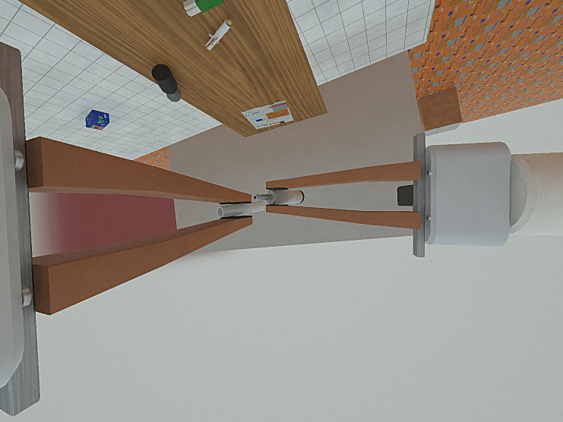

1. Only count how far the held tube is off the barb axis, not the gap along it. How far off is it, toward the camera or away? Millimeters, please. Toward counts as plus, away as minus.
+9.4 mm
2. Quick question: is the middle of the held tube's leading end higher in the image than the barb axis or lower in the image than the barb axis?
lower
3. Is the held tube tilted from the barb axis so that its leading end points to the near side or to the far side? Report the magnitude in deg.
1.7° to the near side
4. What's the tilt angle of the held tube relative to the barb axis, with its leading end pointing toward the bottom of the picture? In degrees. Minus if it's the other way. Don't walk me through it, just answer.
-4.8
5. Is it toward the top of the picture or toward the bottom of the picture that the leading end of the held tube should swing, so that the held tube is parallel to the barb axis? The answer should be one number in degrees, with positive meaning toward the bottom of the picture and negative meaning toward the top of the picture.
+4.8
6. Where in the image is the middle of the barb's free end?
[254, 197]
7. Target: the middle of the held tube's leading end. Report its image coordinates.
[261, 205]
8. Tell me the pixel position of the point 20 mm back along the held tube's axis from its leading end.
[243, 208]
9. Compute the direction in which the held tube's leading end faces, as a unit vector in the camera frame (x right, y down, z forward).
[0.70, -0.12, 0.70]
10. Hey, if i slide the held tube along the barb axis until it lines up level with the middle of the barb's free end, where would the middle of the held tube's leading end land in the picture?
[262, 205]
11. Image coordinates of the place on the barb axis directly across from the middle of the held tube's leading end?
[254, 197]
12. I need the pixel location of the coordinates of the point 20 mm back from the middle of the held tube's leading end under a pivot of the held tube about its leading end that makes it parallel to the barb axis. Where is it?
[243, 206]
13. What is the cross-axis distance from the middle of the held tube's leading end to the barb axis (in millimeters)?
11.8
